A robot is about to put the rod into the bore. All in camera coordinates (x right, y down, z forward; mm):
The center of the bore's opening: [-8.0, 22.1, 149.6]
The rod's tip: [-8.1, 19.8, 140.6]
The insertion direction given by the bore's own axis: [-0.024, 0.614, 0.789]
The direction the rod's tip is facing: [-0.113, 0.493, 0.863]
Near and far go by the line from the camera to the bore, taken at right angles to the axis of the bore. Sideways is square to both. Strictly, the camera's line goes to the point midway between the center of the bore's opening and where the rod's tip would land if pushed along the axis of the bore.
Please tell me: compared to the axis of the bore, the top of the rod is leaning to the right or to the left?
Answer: Right

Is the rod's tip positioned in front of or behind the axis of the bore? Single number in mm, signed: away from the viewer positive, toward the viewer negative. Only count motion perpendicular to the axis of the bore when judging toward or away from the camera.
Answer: -4

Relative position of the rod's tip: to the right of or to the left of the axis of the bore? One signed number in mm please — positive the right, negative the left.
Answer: -1

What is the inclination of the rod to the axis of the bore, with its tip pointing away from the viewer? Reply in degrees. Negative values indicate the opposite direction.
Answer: +9
